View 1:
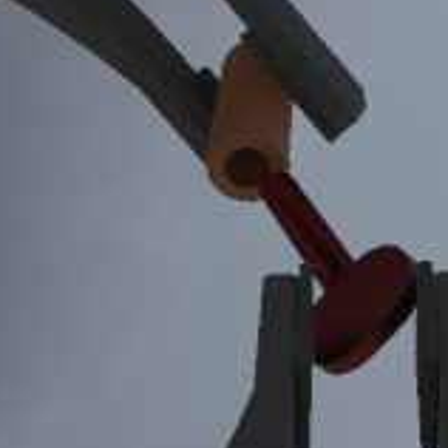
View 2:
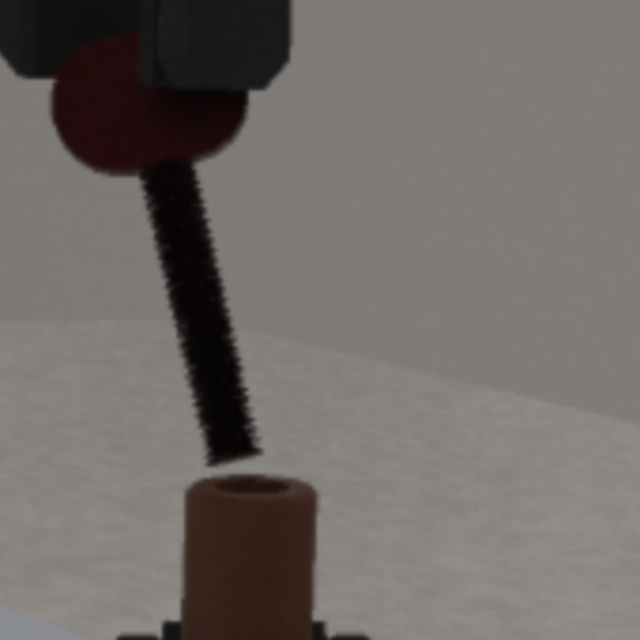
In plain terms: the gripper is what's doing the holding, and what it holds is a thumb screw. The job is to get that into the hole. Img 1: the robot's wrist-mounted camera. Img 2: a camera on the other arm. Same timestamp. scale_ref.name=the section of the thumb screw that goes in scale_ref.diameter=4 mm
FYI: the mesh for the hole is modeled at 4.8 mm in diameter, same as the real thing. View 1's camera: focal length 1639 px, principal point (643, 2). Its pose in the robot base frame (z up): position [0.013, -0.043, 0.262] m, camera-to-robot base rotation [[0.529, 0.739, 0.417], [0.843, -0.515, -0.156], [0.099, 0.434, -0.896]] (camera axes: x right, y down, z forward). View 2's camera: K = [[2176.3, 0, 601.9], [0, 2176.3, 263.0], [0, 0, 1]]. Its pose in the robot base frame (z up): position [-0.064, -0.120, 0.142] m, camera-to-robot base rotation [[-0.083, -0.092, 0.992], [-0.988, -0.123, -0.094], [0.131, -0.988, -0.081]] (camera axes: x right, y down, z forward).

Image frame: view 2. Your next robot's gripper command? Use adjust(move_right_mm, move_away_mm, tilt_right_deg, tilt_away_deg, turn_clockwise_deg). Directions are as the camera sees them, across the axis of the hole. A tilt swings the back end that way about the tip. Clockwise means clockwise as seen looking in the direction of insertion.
adjust(1.1, -3.3, 15, -14, 0)
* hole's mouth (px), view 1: (247, 168)
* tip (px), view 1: (277, 187)
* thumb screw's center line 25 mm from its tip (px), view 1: (365, 312)
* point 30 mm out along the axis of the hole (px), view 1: (228, 332)
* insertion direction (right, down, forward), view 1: [-0.16, -0.39, 0.91]
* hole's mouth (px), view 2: (252, 486)
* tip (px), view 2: (235, 460)
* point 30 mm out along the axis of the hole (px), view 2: (269, 15)
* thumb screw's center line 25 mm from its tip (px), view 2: (149, 95)
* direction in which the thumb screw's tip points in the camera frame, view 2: [0.25, 0.96, -0.10]
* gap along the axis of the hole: 1.0 mm
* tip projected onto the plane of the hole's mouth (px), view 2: (234, 475)
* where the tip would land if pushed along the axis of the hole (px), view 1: (277, 182)
